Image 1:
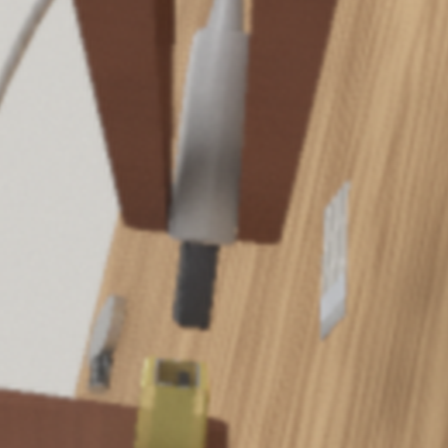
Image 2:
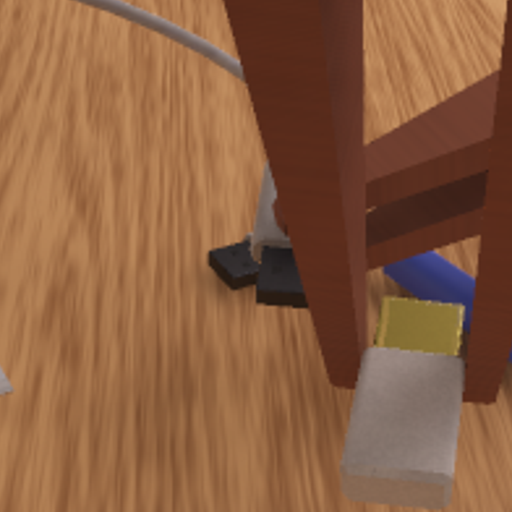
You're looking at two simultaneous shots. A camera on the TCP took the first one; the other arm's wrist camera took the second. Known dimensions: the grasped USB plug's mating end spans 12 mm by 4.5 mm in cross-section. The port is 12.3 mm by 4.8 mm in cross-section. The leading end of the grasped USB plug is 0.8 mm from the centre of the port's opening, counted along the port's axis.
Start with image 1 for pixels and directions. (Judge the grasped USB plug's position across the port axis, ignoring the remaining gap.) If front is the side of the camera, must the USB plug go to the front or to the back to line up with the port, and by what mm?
To the front, 26.2 mm.
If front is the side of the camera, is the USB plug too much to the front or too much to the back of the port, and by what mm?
Too much to the back, 26.2 mm.
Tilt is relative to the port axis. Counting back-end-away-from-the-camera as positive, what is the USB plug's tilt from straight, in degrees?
6 degrees
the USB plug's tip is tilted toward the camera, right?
yes
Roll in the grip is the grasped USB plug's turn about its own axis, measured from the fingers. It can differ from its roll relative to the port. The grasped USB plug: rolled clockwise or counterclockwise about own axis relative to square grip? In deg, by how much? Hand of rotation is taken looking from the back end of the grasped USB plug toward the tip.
Counterclockwise, 9 deg
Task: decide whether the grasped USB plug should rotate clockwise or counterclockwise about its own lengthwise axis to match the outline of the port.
Clockwise
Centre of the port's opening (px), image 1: [176, 373]
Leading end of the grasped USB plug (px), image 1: [190, 324]
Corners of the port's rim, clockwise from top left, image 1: [158, 359], [195, 363], [196, 387], [155, 383]
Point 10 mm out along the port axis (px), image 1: [186, 293]
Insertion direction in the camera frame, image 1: [-0.13, 0.98, 0.12]
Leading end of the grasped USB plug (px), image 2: [287, 300]
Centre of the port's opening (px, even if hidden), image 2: [423, 313]
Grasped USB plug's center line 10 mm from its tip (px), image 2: [292, 263]
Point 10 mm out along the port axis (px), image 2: [428, 275]
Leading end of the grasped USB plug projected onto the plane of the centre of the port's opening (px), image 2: [286, 303]
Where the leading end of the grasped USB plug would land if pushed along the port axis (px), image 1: [189, 330]
